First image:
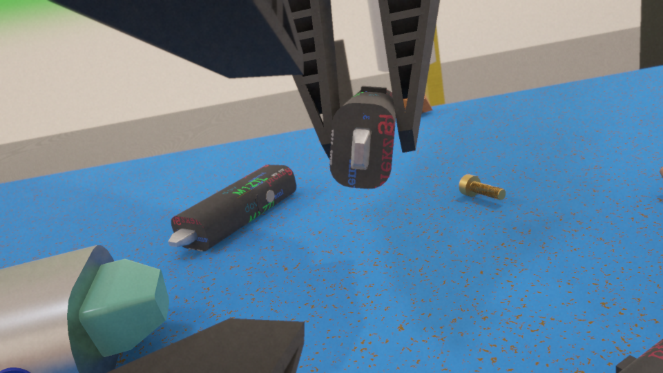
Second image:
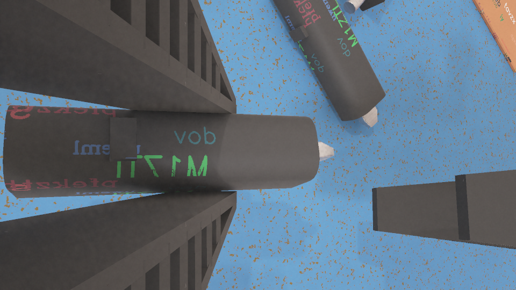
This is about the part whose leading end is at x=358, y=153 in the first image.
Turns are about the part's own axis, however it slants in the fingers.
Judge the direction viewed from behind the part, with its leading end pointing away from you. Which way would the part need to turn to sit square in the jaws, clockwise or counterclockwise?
Clockwise
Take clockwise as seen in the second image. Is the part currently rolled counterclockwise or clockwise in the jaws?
Counterclockwise
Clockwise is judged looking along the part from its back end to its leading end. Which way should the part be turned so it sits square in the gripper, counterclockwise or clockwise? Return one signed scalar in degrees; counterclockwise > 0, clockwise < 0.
-14
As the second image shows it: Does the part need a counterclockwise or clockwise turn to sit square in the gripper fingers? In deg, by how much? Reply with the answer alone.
Clockwise, 14 deg
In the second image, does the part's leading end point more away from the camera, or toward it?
Away
